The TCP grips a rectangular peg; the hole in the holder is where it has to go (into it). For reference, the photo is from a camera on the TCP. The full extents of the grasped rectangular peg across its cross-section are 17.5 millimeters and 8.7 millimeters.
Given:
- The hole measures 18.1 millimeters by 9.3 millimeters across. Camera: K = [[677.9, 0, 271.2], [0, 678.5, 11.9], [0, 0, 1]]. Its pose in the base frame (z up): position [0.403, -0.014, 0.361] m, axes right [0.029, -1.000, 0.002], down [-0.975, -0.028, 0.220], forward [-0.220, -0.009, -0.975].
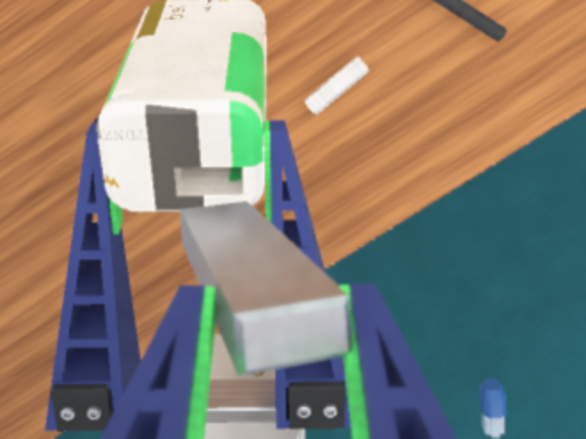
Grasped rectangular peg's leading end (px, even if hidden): [214, 221]
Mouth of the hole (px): [209, 182]
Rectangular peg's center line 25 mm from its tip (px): [231, 245]
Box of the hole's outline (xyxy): [173, 167, 243, 196]
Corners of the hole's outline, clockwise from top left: [173, 168], [242, 167], [243, 195], [176, 196]
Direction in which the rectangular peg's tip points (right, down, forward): [-0.23, 0.08, 0.97]
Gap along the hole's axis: 9.7 mm
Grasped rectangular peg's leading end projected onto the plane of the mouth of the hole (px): [217, 196]

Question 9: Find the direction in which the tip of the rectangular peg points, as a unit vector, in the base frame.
[-0.30, 0.22, -0.93]

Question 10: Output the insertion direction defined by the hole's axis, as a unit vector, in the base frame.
[0.20, 0.00, -0.98]

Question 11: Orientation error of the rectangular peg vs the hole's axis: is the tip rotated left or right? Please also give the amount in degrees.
9.7 degrees left

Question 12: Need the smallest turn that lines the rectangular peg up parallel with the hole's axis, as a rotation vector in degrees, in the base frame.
[-13, -29, -3]

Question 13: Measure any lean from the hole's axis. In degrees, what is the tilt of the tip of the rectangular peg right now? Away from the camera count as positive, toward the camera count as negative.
+30.5°

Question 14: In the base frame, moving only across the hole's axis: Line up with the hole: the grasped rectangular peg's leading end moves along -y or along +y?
+y

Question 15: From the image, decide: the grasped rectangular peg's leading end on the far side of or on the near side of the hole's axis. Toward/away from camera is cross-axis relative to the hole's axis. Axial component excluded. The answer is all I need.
Far side

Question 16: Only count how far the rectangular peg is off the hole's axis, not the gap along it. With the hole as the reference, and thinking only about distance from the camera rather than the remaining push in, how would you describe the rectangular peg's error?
Further from the camera than the target

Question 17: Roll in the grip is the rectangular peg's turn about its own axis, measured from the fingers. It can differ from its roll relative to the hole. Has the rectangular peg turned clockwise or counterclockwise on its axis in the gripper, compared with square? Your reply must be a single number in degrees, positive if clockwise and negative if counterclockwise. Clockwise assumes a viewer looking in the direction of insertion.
-3.7
